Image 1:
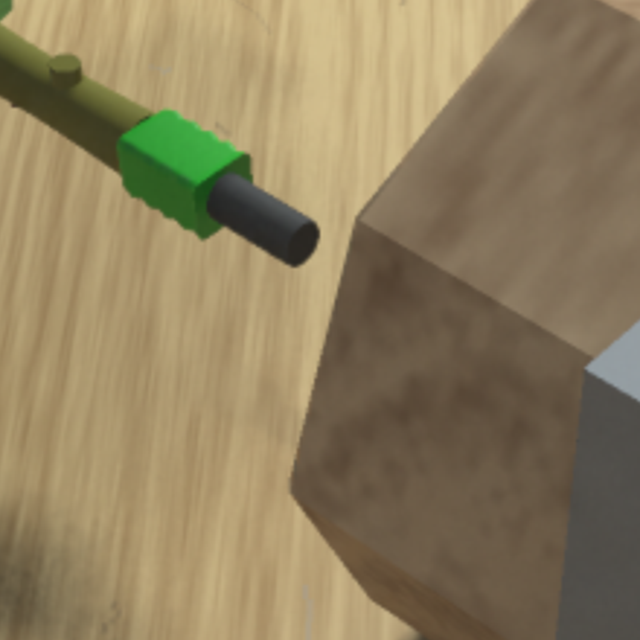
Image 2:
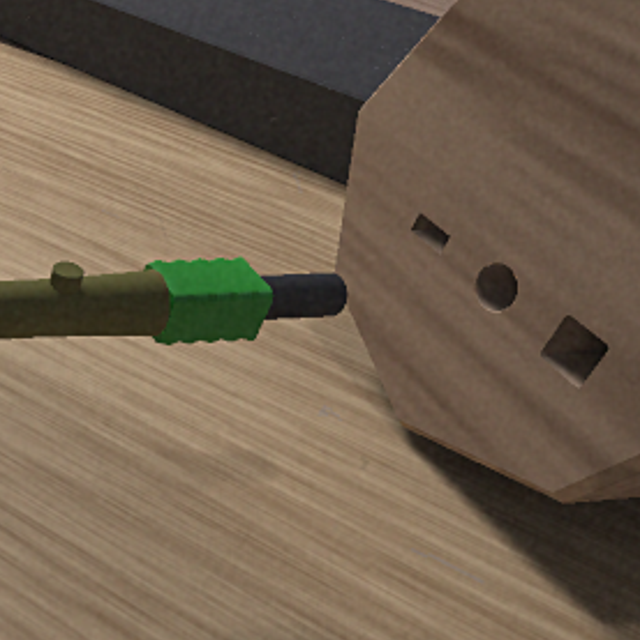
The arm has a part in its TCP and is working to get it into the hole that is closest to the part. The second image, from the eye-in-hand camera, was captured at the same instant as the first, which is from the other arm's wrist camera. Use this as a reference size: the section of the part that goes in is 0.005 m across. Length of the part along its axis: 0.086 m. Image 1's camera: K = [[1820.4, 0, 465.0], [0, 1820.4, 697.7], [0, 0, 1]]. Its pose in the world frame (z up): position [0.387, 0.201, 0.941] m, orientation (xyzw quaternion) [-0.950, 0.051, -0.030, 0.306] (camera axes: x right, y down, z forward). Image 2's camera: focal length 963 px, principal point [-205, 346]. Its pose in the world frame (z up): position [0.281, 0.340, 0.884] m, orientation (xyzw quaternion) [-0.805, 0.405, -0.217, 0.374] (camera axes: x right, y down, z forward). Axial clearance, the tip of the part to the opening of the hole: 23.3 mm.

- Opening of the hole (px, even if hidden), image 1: [503, 359]
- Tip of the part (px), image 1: [303, 244]
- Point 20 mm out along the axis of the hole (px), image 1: [343, 263]
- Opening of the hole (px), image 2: [495, 287]
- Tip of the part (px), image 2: [332, 294]
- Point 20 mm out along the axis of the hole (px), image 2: [342, 295]
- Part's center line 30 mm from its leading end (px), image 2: [79, 306]
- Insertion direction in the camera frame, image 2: [0.99, -0.05, 0.14]
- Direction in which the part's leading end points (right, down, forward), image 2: [0.99, -0.05, 0.14]
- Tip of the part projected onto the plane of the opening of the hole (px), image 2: [515, 285]
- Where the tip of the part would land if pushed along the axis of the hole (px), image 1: [489, 356]
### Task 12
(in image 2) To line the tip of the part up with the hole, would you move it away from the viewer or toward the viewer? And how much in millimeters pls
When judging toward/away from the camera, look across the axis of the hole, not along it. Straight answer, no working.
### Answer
Away, 2.7 mm
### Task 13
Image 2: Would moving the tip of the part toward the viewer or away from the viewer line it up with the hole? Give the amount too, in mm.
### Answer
Away, 2.7 mm
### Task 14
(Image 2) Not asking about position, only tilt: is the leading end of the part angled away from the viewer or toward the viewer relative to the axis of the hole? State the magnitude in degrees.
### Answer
0 degrees
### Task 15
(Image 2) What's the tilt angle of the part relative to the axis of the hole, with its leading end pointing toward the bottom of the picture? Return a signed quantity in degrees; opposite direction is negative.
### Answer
0
